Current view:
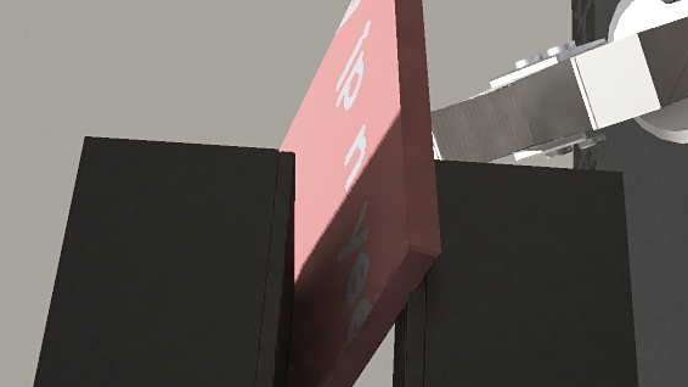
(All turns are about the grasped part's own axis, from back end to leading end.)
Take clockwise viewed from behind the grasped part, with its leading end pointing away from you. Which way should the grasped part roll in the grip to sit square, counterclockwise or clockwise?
Counterclockwise
